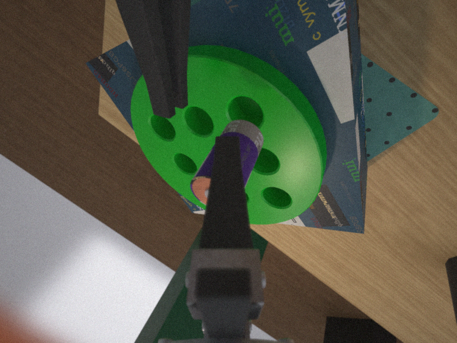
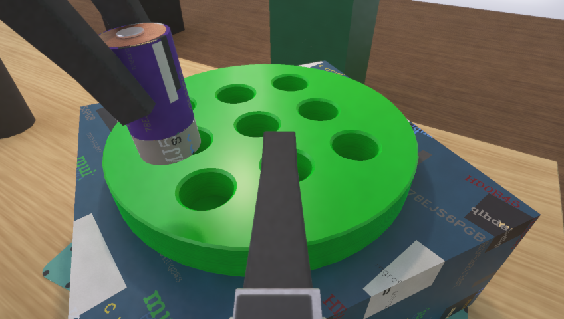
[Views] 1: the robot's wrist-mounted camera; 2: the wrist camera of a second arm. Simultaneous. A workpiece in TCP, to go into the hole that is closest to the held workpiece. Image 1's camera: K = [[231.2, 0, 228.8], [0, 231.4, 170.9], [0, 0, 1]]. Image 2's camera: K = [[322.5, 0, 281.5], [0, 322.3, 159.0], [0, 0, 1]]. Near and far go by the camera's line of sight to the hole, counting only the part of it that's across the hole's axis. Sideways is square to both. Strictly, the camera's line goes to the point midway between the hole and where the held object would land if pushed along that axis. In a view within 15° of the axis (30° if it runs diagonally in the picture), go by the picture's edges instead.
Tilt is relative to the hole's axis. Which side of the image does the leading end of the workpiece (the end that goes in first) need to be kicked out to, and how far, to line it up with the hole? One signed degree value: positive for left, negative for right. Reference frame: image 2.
3.6°
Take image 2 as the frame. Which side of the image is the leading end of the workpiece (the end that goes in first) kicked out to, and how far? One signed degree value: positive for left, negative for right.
-3.6°
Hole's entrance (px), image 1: (244, 114)
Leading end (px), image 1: (243, 137)
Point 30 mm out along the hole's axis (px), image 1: (231, 133)
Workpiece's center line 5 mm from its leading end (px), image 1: (241, 141)
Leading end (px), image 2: (170, 146)
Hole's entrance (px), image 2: (206, 188)
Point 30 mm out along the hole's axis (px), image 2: (198, 150)
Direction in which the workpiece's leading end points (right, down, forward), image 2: [0.06, 0.77, 0.63]
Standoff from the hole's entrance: 36.4 mm
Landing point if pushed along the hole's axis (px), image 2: (183, 193)
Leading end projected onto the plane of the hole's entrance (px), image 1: (258, 114)
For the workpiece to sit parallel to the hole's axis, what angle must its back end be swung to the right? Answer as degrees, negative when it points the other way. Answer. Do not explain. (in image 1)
-3.4
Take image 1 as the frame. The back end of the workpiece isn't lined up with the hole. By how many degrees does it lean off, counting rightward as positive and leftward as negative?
+3.4°
